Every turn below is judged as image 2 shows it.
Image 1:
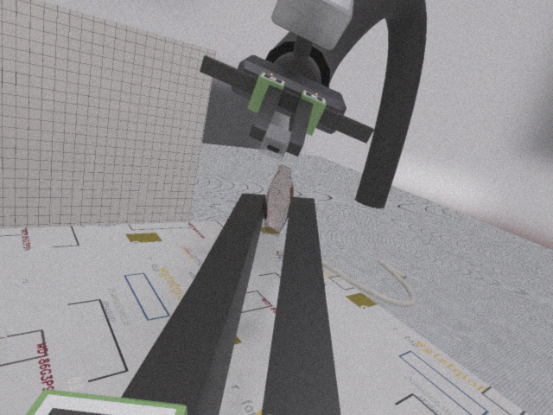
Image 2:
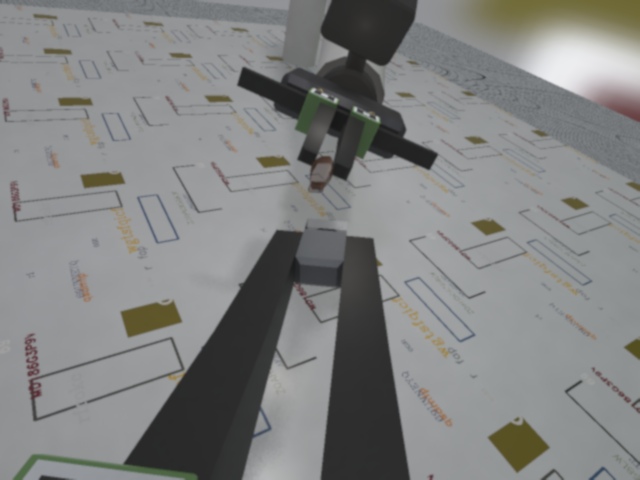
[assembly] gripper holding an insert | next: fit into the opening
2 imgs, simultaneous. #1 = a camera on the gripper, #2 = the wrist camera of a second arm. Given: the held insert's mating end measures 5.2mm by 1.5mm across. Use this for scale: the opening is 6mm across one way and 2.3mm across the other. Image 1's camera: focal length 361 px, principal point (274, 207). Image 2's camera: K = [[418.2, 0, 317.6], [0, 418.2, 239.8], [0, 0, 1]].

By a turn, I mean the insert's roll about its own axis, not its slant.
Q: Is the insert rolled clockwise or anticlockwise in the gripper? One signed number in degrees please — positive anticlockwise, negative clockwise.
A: 21.1
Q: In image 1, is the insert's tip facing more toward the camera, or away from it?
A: Away
